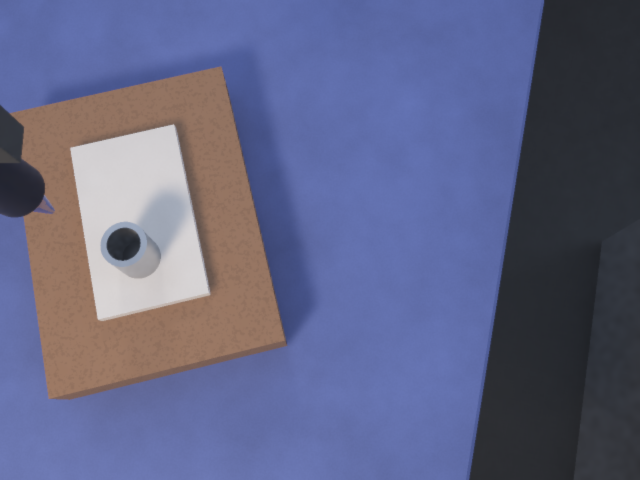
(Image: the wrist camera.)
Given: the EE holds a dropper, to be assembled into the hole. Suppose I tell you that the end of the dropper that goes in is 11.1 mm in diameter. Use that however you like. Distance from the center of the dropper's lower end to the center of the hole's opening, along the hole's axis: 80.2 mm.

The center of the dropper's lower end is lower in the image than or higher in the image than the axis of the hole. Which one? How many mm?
Lower, 8.3 mm

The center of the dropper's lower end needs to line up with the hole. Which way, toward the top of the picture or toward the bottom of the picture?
Up

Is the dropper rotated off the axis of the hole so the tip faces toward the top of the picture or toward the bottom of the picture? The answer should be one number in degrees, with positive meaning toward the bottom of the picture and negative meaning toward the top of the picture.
-3

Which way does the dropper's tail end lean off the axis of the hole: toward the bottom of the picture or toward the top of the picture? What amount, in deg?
Down, 3 deg

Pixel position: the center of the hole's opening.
(123, 244)

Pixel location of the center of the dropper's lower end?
(51, 210)

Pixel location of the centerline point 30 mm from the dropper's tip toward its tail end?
(11, 186)

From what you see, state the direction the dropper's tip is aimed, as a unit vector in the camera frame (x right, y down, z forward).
[0.00, 0.20, 0.98]

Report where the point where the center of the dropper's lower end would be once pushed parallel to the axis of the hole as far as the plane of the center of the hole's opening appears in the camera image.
(120, 262)
